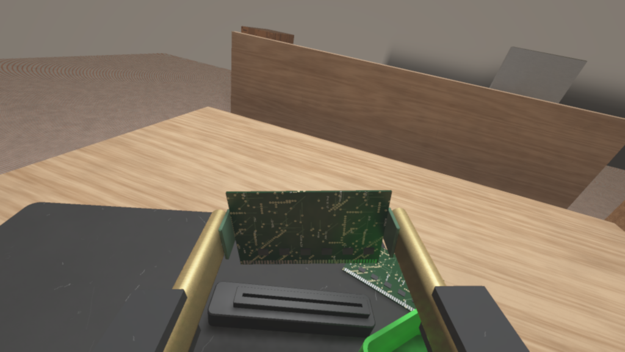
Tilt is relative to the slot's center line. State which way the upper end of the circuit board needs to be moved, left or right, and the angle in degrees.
Right, 10.2 degrees

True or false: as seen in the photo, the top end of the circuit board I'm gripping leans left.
True

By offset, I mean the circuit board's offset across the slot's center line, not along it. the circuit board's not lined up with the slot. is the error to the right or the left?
to the left

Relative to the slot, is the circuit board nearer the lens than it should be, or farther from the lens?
Nearer
